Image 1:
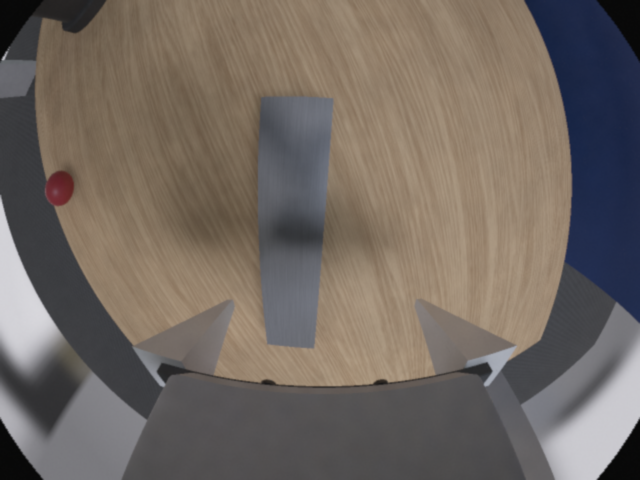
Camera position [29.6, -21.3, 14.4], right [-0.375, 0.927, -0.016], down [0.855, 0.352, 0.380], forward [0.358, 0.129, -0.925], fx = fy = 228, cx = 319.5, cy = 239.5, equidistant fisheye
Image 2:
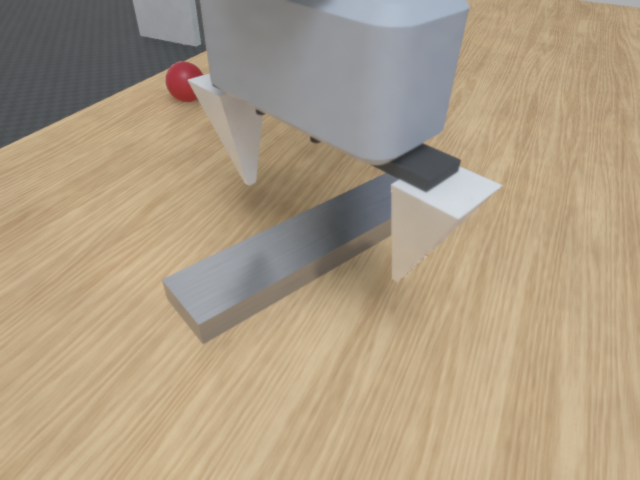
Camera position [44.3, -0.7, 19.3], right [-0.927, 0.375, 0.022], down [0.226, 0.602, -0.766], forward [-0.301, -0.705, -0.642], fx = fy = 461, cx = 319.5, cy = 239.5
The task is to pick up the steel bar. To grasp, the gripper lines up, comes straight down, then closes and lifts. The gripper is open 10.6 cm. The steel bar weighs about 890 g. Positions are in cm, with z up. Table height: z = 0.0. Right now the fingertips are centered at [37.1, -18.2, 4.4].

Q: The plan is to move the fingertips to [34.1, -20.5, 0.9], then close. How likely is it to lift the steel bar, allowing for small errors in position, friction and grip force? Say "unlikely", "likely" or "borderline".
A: borderline

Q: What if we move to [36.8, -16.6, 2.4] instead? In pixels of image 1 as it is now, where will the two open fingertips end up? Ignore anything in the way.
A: [267, 290] and [425, 287]

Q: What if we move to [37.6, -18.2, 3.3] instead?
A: [238, 298] and [404, 298]

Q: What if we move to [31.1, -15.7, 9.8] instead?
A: [298, 301] and [564, 276]

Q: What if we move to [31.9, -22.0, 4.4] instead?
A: [189, 198] and [408, 193]

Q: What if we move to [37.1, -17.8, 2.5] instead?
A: [249, 287] and [410, 286]

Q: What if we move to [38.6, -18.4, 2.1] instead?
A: [239, 297] and [391, 298]
